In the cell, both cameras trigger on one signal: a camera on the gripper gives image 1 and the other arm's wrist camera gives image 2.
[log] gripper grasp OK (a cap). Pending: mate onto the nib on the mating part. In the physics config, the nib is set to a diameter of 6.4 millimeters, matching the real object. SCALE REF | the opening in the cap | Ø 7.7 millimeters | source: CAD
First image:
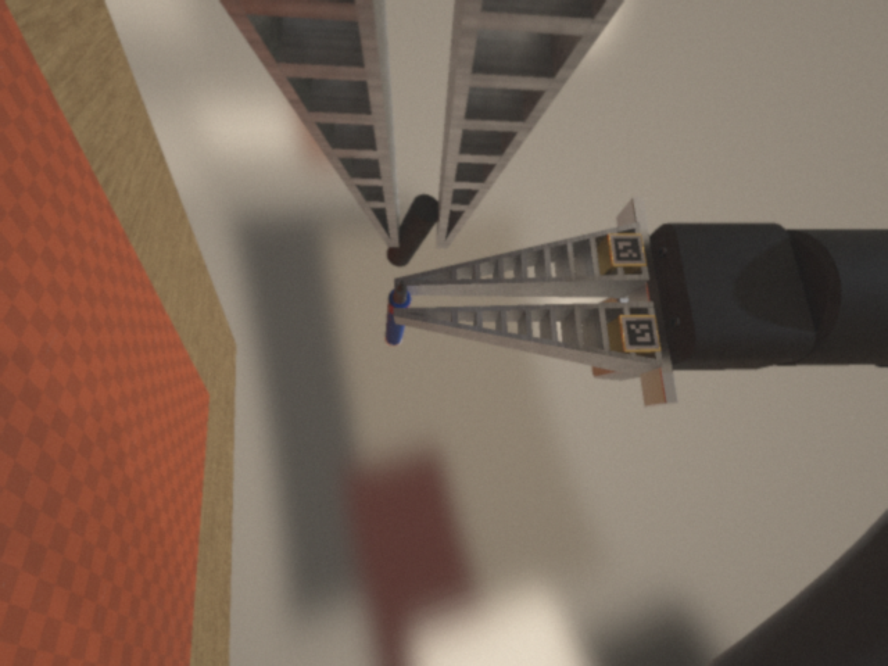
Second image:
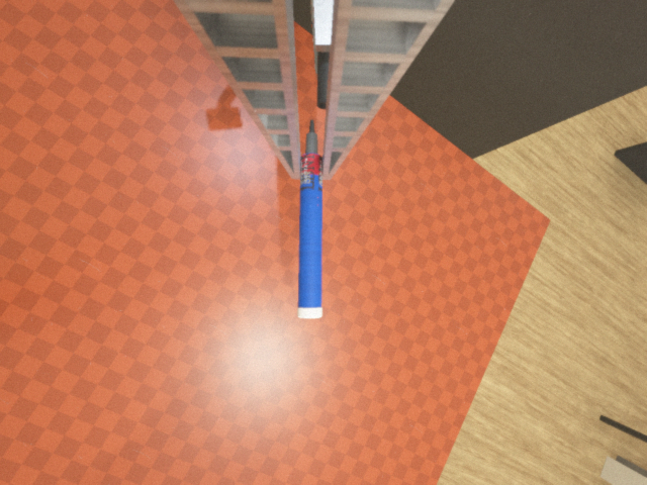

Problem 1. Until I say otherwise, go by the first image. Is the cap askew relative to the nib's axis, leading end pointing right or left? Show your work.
Leading end at (398, 255)
30 mm back along its center line: (420, 218)
If it were straight, that would be at (402, 216)
The difference has a component of 18.4 px right
At about 2.97 px/mm, that's 18.4 / 2.97 = 6.2 mm
Its tail end leans asin(6.2 / 30) = 12° that way, so its leading end points left
Answer: Left
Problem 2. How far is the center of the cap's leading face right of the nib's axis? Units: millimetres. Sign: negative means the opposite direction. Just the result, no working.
-3.1
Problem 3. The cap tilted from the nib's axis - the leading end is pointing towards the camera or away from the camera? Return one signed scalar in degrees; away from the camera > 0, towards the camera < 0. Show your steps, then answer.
Leading end at (398, 255)
30 mm back along its center line: (420, 218)
If it were straight, that would be at (402, 216)
The difference has a component of 2.1 px away from the camera
At about 2.6 px/mm, that's 2.1 / 2.6 = 0.8 mm
Its tail end leans asin(0.8 / 30) = 2° that way, so its leading end points towards the camera
Answer: -2
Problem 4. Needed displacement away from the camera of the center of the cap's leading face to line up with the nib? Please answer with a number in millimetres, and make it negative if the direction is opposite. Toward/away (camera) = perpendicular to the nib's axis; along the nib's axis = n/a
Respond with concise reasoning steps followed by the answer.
The first image: leading end at (398, 255), nib at (402, 282)
The second image: leading end at (326, 106), nib at (312, 120)
Let g be the gap along the axis, d the offset away from the first image's camera, and s the offset to the right in the first image
s ≈ -3.1 mm
In the first image it looks 10.3 mm out along the axis: 0.39 g + 0.92 d + 0.02 s = 10.3
In the second image it looks 7.1 mm out along the axis: 0.86 g + 0.06 d + 0.5 s = 7.1
Solving: g = 9.6 mm, d = 7.2 mm
Answer: -7.2
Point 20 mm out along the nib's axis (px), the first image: (405, 261)
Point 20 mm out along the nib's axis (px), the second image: (312, 84)
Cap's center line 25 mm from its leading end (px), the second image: (327, 56)
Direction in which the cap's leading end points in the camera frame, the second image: [-0.02, 1.00, 0.08]
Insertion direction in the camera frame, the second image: [-0.01, 0.99, -0.13]
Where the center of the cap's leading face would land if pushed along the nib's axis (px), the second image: (326, 123)
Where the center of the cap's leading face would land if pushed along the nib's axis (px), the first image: (397, 265)
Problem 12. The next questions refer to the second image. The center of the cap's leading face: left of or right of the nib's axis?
Right
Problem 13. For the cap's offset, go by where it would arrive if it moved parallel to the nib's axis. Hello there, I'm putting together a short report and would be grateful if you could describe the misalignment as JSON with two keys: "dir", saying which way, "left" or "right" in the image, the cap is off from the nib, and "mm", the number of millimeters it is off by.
{"dir": "right", "mm": 7.4}
